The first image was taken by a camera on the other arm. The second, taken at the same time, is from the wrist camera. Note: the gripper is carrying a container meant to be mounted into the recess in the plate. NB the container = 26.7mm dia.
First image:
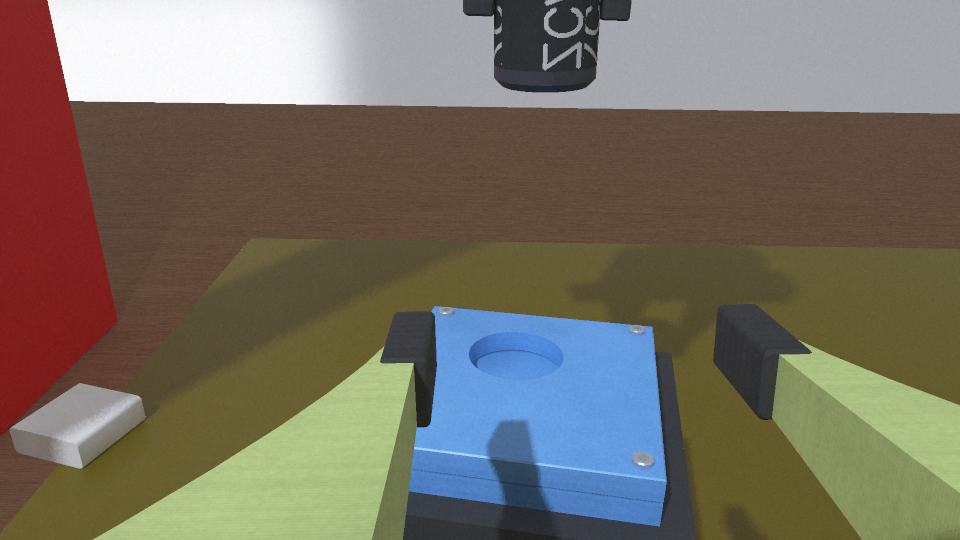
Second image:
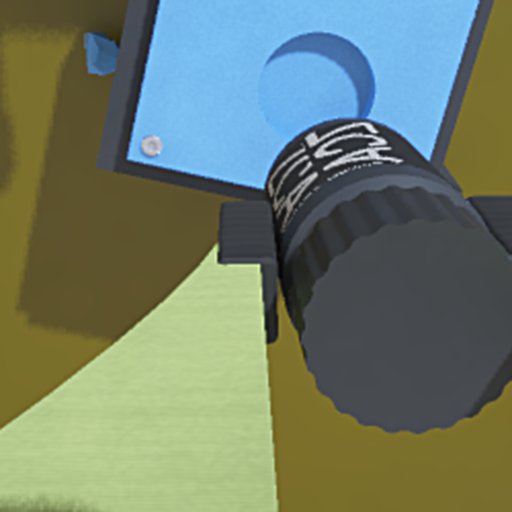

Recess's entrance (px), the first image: (516, 354)
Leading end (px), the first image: (544, 84)
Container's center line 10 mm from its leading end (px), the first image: (545, 45)
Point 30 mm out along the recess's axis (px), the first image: (519, 265)
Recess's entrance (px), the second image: (316, 90)
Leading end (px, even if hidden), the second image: (344, 195)
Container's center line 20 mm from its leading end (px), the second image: (368, 239)
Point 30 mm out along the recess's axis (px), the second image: (332, 118)
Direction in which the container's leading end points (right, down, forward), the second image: [-0.05, -0.27, 0.96]
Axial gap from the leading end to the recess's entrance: 81.7 mm
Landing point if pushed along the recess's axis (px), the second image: (298, 92)
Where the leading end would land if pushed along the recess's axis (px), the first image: (530, 353)
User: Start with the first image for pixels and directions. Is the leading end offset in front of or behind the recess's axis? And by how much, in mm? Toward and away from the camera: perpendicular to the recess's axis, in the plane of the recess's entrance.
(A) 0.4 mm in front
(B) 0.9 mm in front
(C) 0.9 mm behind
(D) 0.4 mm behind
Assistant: C
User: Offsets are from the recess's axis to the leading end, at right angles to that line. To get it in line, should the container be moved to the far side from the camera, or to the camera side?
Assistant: To the camera side, 0.9 mm.
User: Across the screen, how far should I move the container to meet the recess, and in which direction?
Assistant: 4.5 mm to the left
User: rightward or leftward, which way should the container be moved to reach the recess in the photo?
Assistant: leftward
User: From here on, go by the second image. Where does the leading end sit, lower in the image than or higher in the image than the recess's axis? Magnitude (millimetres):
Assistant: 0.3 mm lower
